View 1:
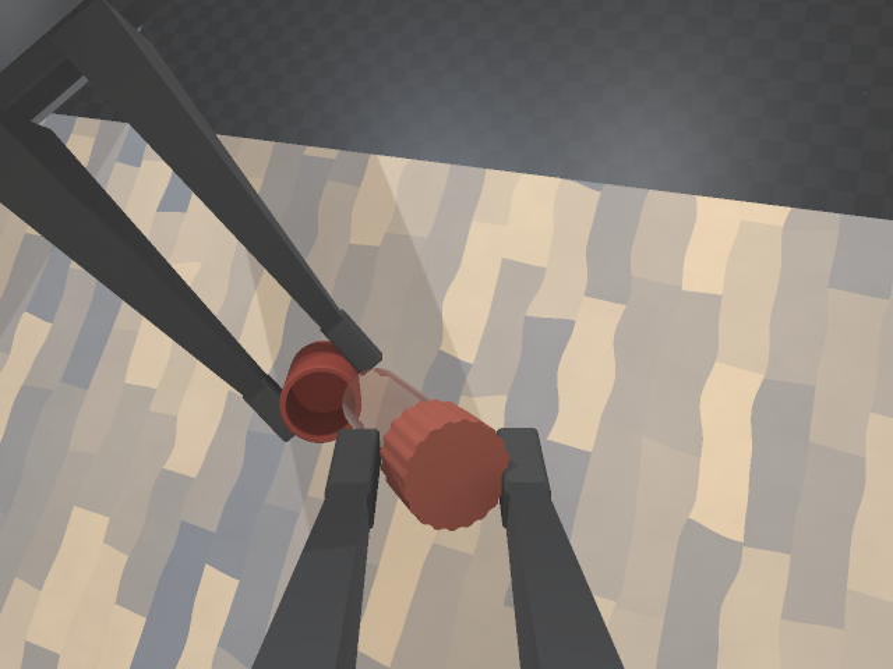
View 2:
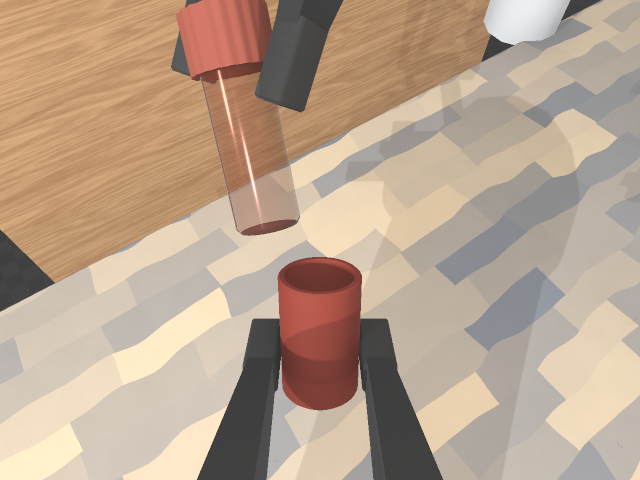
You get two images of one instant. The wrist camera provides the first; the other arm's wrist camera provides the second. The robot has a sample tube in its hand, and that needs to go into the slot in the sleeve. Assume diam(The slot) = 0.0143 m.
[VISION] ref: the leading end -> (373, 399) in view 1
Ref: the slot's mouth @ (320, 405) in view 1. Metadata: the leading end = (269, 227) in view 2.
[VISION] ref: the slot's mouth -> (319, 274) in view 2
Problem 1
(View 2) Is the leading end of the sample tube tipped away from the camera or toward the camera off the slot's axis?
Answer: toward

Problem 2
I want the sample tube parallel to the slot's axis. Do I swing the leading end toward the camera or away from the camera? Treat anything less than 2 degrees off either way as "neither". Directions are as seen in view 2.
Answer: away

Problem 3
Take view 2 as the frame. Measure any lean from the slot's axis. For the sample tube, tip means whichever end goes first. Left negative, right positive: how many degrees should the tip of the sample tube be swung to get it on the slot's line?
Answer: -10°

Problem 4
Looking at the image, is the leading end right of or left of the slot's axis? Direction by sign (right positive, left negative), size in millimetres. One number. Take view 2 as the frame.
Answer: -9.8

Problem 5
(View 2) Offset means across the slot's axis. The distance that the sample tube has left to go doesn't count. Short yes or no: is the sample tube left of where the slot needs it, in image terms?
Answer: Yes

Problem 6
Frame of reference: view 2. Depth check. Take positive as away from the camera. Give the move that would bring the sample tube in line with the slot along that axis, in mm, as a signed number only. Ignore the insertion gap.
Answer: -5.0

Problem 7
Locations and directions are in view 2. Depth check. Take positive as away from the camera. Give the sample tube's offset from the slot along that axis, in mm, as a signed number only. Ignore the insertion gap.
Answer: +5.0
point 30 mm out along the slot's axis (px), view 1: (315, 458)
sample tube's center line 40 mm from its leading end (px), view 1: (456, 474)
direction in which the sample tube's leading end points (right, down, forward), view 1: [-0.39, -0.17, 0.90]
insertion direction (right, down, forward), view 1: [-0.16, -0.18, 0.97]
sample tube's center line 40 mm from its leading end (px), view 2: (222, 14)
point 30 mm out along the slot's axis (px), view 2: (319, 120)
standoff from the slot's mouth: 8.3 mm
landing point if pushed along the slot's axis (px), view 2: (271, 264)
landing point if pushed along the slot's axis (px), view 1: (371, 388)

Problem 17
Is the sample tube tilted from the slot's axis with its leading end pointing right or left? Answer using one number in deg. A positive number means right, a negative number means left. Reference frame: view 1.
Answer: -14
